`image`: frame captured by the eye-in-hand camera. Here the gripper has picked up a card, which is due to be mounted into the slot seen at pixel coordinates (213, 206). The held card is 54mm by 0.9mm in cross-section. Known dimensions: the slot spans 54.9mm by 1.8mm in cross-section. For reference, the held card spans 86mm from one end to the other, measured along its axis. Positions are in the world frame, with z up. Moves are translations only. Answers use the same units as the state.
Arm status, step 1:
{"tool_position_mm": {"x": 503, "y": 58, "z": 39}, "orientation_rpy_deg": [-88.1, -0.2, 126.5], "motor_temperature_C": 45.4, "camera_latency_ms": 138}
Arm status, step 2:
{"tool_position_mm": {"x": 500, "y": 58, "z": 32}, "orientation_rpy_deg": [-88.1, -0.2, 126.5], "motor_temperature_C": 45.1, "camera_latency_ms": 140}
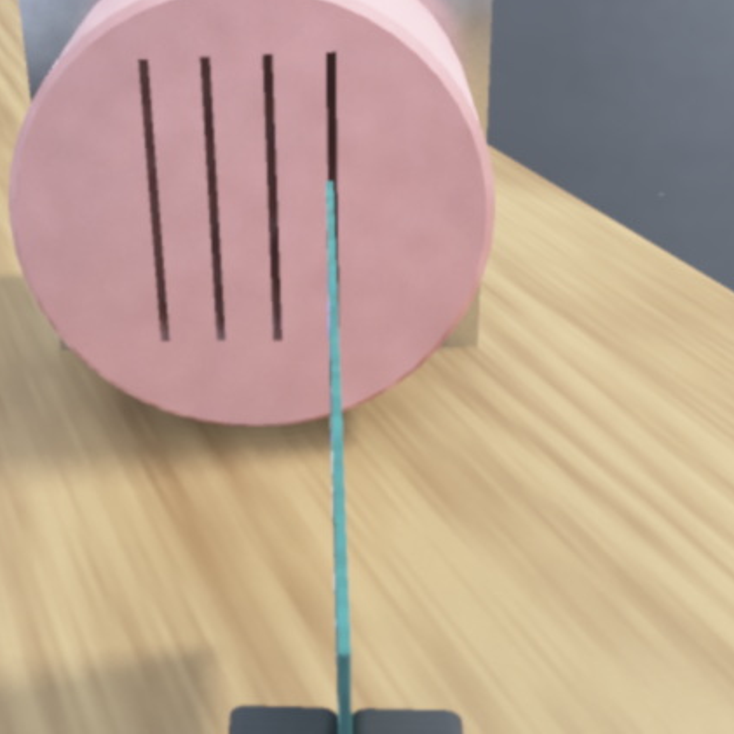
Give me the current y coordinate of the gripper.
58
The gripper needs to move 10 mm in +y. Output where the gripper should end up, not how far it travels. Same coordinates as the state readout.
{"x": 500, "y": 68, "z": 32}
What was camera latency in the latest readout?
140 ms
